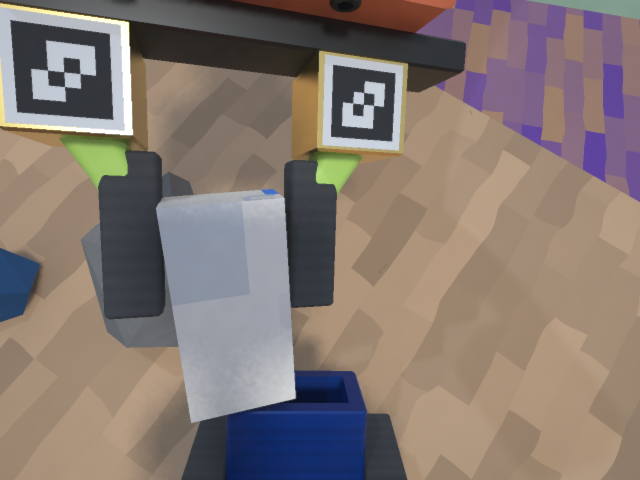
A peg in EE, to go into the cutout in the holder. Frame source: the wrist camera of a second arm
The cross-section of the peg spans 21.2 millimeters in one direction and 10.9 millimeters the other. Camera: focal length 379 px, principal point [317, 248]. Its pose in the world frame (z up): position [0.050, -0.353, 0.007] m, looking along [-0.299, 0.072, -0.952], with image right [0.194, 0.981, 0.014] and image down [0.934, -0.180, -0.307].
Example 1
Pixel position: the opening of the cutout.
[297, 388]

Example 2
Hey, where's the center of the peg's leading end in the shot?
[242, 393]

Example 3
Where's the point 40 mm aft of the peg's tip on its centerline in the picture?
[222, 212]

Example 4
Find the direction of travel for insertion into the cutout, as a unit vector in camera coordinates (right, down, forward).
[-0.03, 0.99, 0.13]

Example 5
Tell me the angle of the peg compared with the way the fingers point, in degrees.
11 degrees

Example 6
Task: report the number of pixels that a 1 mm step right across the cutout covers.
4.2

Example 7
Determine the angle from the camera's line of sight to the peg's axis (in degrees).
52 degrees

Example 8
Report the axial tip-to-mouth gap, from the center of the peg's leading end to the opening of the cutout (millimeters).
2 mm

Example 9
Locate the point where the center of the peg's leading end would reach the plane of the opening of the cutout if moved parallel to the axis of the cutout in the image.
[242, 402]

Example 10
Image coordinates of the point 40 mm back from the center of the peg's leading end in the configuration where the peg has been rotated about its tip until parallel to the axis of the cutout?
[242, 208]

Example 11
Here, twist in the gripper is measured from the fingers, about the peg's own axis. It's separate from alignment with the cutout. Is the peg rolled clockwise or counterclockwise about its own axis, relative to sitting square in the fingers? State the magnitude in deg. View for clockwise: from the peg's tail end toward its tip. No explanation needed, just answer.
0 degrees

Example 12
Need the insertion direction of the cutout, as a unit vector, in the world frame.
[0.88, -0.19, -0.43]

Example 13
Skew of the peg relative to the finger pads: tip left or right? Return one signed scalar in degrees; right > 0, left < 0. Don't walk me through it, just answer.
6

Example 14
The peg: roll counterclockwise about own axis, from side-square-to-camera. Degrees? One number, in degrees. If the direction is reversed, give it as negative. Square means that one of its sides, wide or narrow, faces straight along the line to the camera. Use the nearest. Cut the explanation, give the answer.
3

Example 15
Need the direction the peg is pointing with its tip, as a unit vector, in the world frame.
[0.80, -0.12, -0.59]

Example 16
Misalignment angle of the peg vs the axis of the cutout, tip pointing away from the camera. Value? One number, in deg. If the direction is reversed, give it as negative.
10

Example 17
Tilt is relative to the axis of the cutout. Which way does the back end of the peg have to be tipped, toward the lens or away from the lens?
Away from the lens

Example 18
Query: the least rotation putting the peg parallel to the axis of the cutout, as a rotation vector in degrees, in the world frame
[-4, -10, -3]

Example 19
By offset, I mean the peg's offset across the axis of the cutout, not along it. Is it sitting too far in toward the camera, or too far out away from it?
Too far in toward the camera

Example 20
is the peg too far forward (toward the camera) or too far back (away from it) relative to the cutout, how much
too far forward, 5 mm

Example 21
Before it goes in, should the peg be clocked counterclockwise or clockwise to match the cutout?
clockwise
